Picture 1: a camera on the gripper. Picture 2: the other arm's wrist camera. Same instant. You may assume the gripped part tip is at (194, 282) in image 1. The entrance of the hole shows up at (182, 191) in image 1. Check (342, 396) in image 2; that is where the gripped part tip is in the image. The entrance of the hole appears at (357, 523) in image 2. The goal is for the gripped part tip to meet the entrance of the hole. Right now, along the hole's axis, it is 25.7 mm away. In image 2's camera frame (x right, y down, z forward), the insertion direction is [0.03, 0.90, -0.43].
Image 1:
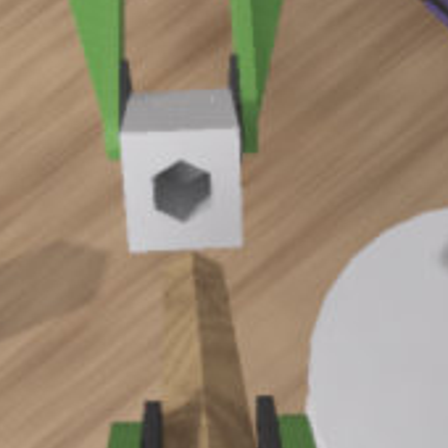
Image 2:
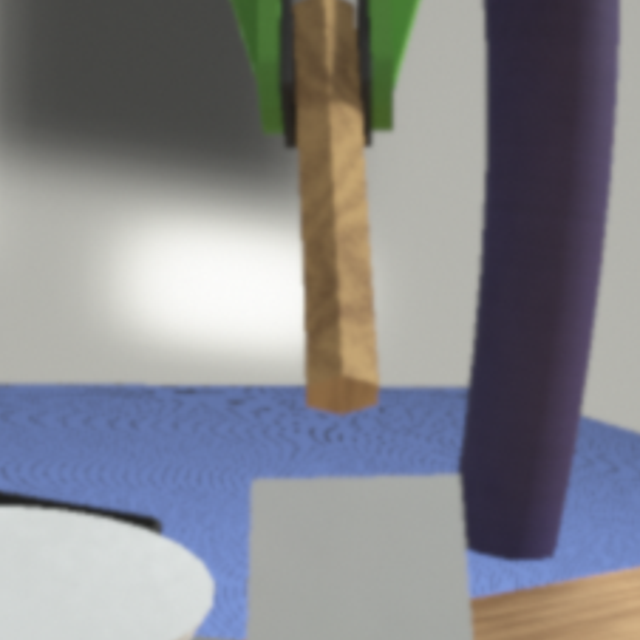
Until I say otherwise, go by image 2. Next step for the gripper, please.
Tilt the gripped part's back end 3.7 degrees away from the camera, pivoting on its tip. Twist it 2.2 degrees clockwise, as seen from its back end. Shift the gripped part 2 mm right and 9 mm toward the camera. Then guide it straight in.
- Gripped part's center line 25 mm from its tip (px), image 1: (199, 339)
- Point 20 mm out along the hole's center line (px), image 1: (182, 225)
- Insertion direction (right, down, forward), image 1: [-0.02, -0.36, 0.93]
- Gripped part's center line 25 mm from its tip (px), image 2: (335, 261)
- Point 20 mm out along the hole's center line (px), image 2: (353, 394)
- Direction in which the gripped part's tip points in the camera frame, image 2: [0.05, 0.93, -0.37]
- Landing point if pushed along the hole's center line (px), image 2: (344, 550)
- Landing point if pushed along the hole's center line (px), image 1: (193, 231)

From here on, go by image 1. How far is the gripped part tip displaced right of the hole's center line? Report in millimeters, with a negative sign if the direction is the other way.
+2

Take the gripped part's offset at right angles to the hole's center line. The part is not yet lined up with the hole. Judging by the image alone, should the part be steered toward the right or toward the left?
Toward the left
